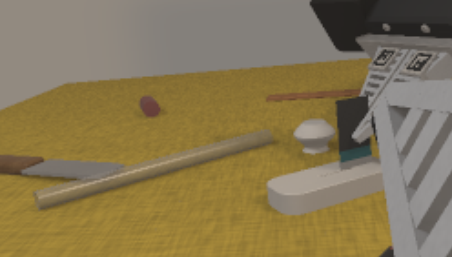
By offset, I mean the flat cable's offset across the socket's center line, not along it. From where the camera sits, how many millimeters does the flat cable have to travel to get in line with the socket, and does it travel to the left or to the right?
12 mm, to the left
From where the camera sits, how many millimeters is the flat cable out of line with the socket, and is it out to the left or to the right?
12 mm, to the right
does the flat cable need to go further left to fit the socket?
yes
